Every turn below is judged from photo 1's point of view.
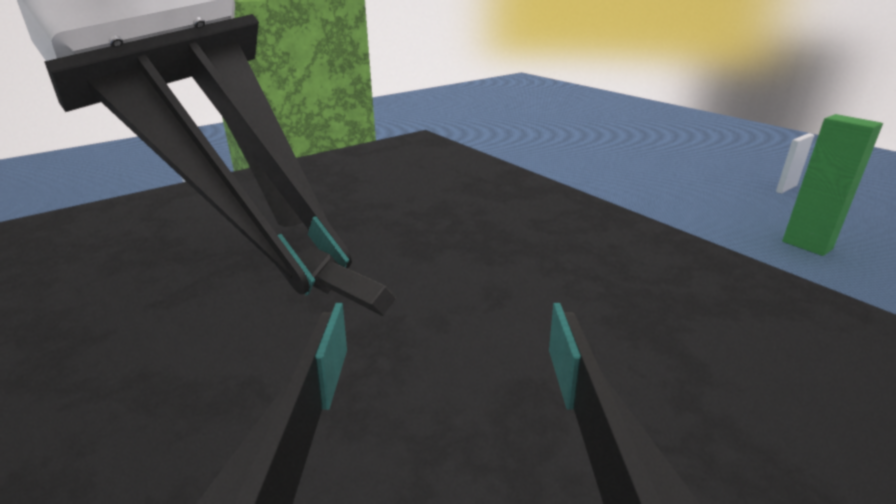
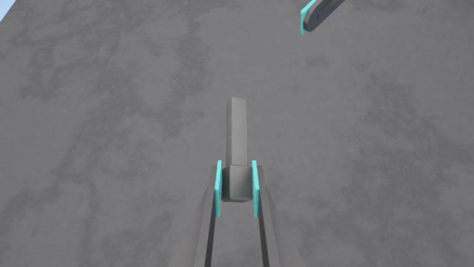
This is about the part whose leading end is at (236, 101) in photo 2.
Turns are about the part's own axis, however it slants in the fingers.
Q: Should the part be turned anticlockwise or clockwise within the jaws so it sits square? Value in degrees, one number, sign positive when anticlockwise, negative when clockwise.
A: -23

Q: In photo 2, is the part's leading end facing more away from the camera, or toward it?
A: away
